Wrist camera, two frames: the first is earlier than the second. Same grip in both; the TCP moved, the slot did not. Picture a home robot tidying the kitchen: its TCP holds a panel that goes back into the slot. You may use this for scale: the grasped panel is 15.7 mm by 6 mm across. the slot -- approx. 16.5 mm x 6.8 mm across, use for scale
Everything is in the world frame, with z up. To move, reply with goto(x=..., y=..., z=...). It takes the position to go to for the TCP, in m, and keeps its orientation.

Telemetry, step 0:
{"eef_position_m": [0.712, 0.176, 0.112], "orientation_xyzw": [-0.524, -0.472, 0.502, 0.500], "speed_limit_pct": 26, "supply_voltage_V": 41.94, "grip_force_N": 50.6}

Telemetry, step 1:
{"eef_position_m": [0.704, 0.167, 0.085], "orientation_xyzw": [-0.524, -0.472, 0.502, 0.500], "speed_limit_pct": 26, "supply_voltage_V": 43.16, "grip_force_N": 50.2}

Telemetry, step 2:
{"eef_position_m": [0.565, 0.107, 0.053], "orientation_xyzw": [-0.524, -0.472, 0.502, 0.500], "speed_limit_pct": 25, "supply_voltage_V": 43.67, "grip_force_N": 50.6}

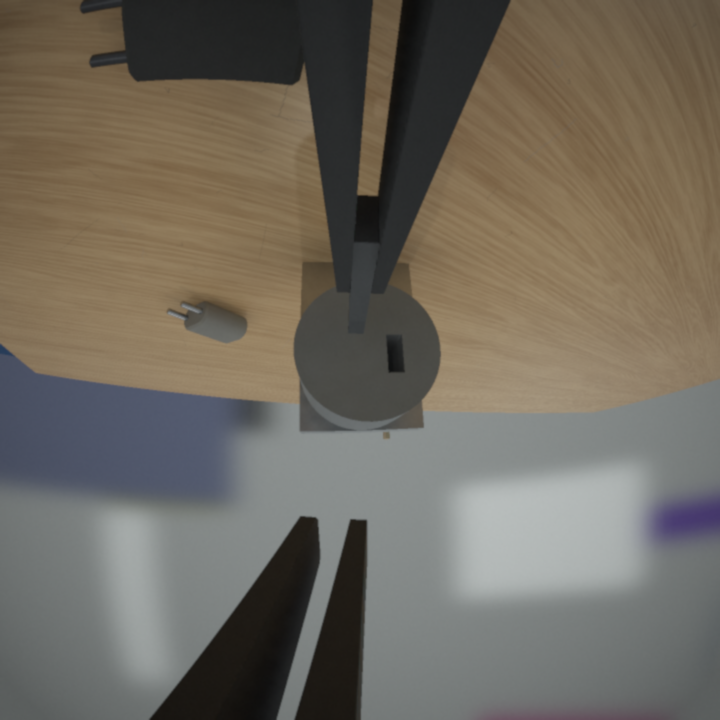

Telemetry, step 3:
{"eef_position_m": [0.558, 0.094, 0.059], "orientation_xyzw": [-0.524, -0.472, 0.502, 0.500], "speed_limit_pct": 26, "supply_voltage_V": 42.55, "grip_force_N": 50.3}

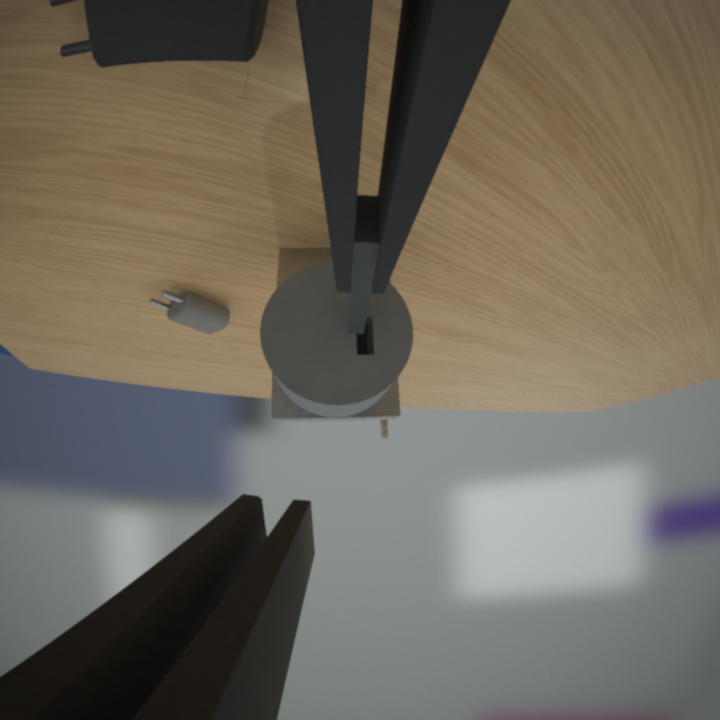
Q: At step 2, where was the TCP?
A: [0.565, 0.107, 0.053]
